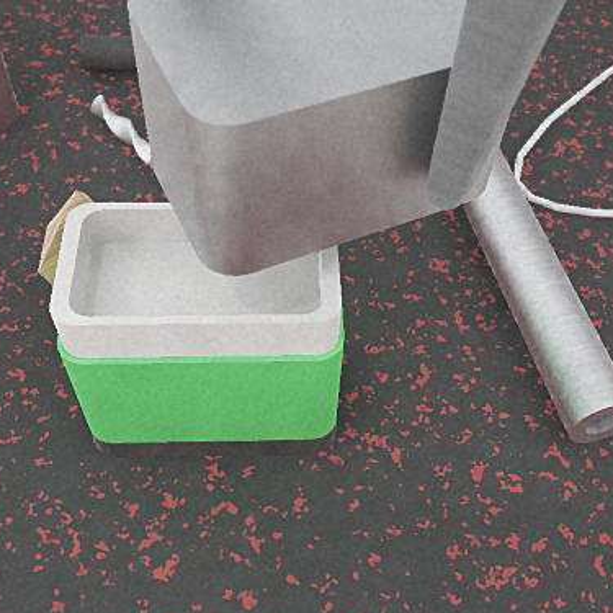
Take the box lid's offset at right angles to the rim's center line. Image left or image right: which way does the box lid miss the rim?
Image right

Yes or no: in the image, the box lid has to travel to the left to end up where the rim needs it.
Yes

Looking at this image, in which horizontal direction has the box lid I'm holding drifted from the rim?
To the right.

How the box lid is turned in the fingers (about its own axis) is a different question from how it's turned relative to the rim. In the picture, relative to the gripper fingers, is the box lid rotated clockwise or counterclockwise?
It's rotated clockwise.

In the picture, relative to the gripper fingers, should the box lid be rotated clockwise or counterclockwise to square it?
It should be rotated counterclockwise.

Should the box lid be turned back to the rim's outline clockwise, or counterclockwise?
clockwise

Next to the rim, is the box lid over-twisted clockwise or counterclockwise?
counterclockwise

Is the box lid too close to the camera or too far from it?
Too far

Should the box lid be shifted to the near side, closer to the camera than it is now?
Yes

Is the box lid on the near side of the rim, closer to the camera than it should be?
No

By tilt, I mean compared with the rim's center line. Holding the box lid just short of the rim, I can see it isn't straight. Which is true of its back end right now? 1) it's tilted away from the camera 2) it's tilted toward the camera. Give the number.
2

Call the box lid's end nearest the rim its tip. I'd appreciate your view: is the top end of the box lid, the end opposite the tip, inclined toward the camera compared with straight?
Yes

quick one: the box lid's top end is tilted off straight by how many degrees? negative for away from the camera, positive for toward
+2°
